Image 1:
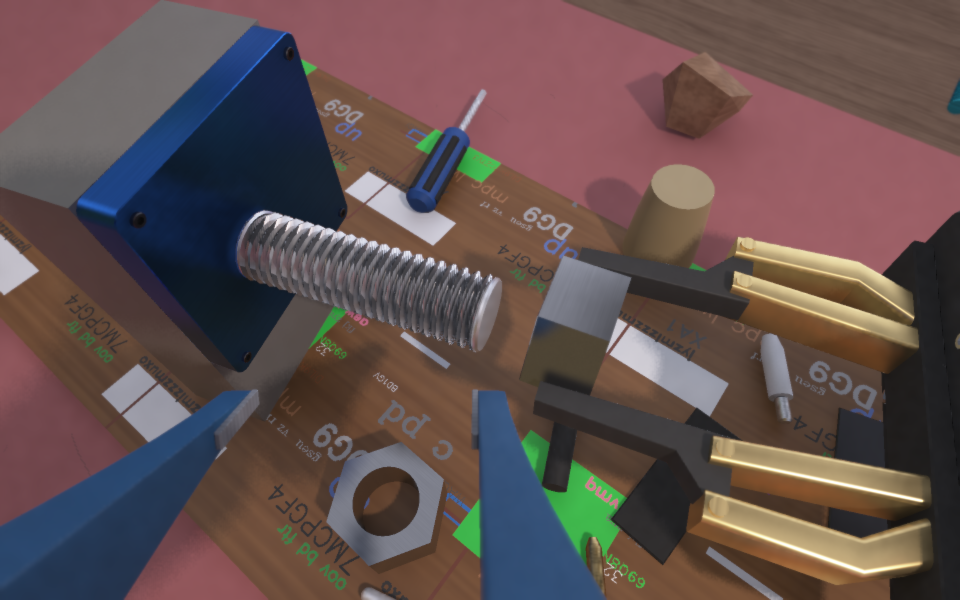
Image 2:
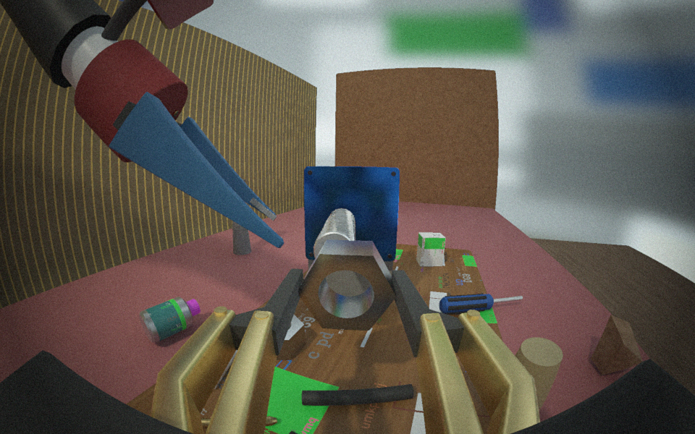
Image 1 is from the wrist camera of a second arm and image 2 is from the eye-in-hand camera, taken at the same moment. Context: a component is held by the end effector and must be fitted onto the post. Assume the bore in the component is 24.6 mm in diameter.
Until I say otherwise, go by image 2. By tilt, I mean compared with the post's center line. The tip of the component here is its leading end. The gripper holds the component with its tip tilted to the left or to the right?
The tip is tilted to the right.
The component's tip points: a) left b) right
b
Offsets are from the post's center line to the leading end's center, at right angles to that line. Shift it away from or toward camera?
Toward
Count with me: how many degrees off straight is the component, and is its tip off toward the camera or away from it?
2 degrees, toward the camera.
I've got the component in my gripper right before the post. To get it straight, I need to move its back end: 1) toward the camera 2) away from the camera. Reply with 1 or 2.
1
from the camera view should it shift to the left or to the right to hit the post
to the left
